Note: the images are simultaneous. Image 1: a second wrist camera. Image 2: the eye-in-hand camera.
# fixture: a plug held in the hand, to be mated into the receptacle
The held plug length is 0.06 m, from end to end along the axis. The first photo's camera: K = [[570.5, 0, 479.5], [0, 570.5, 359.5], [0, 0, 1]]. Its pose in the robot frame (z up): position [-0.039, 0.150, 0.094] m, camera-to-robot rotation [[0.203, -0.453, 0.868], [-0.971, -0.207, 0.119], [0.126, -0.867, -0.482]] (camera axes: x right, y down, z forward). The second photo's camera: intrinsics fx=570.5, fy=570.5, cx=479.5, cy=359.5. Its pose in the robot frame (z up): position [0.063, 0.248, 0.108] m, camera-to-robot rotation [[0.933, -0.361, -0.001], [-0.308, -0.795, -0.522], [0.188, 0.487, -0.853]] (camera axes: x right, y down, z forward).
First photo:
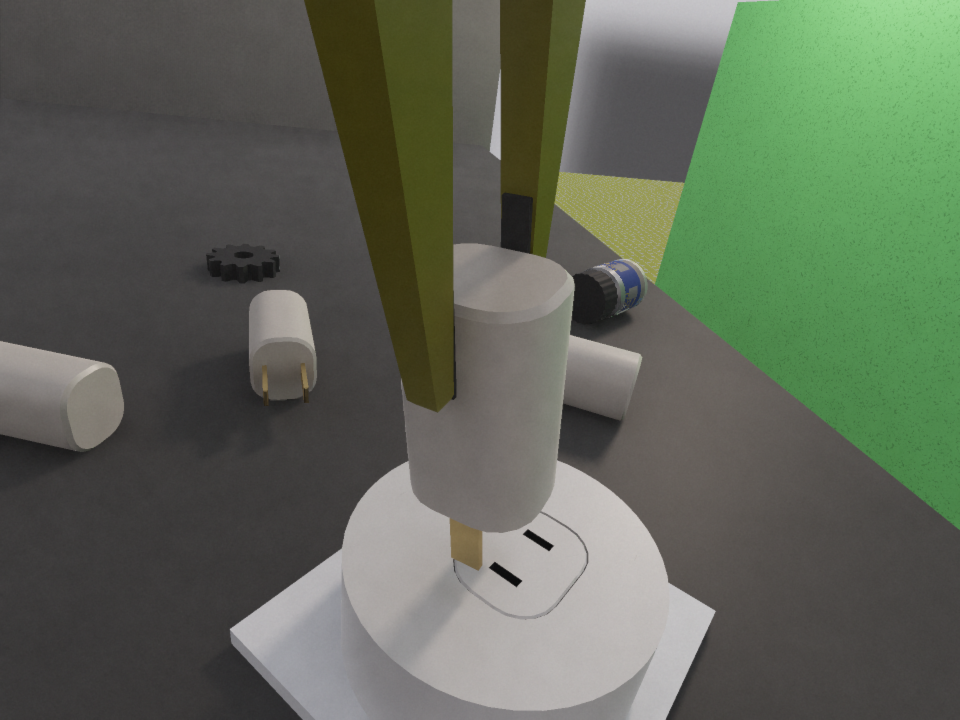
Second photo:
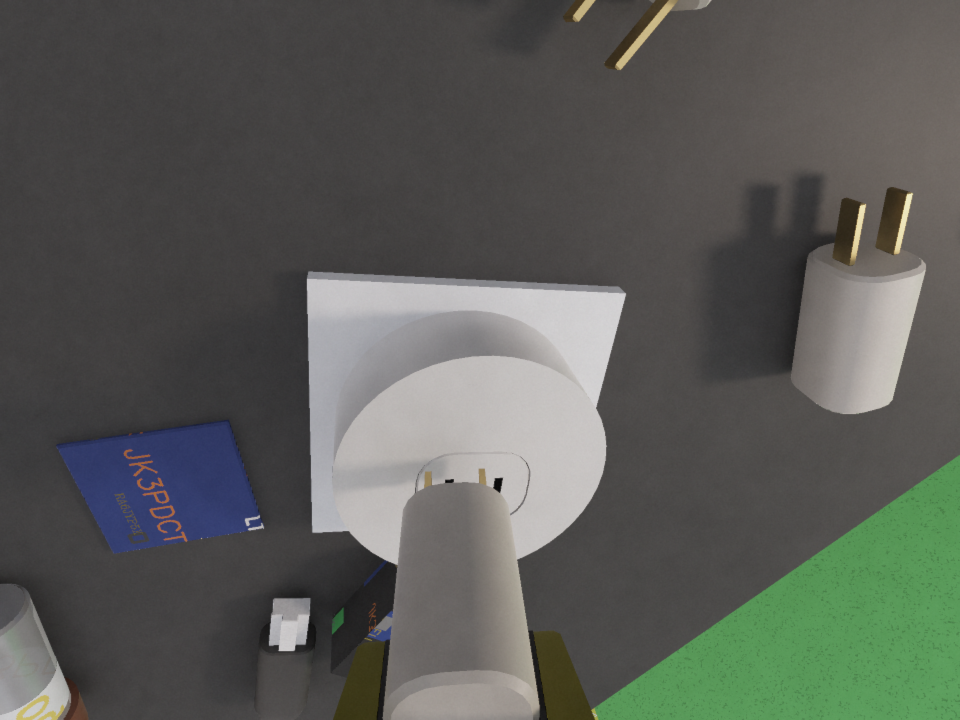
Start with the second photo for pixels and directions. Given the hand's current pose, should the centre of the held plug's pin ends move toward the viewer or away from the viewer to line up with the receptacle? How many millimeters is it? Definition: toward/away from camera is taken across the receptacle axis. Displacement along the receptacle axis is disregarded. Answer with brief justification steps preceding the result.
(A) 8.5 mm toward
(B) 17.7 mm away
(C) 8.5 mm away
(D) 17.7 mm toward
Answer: The second photo: tip at (455, 479), receptacle at (472, 489)
The first photo: tip at (482, 539), receptacle at (522, 556)
Let g be the gap along the axis, d the offset away from the second photo's camera, and s the offset to the right in the second photo
s ≈ -3.6 mm
In the second photo it looks -3.2 mm out along the axis: 0.69 g + 0.73 d + 0.01 s = -3.2
In the first photo it looks -8.8 mm across the axis (right is positive): 0.99 d + 0.12 s = -8.8
Solving: g = 4.4 mm, d = -8.5 mm
Answer: C
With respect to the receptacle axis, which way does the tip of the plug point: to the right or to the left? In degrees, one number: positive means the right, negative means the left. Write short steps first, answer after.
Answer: Tip at (455, 479)
50 mm back along its center line: (460, 673)
If it were straight, that would be at (501, 681)
The difference has a component of 36.6 px to the left
At about 6.19 px/mm, that's 36.6 / 6.19 = 5.9 mm
Its rear end leans asin(5.9 / 50) = 7° that way, so its tip points to the right
Answer: 7
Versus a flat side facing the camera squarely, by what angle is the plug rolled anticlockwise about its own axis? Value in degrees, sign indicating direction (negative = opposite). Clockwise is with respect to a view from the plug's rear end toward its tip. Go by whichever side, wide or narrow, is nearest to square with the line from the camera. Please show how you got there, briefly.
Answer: Across its tip, its midline runs from (425, 481) to (485, 478)
Square to the camera, that would run from (425, 480) to (485, 478)
So it's rolled about 1° anticlockwise
Answer: 1
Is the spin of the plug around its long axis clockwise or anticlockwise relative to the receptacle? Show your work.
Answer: Across its tip, its midline runs from (425, 481) to (485, 478)
Matched to the receptacle, that would run from (425, 477) to (484, 481)
So it's rolled about 8° anticlockwise
Answer: anticlockwise
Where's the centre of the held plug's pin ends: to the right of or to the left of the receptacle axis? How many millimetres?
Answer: 3.6 mm left
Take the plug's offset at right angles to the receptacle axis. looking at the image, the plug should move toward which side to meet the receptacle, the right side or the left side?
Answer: the right side
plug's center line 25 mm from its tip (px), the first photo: (482, 449)
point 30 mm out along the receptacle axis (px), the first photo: (548, 443)
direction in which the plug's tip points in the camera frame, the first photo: [0.00, 0.83, 0.55]
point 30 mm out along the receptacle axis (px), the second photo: (498, 586)
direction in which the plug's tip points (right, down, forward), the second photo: [-0.06, -0.43, 0.90]
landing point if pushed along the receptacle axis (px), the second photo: (452, 468)
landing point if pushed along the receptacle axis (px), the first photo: (479, 554)
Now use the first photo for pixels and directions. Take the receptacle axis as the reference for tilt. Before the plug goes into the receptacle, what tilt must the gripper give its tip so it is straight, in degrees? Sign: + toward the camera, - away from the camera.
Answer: +6°
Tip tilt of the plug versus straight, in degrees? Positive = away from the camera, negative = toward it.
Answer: +6°
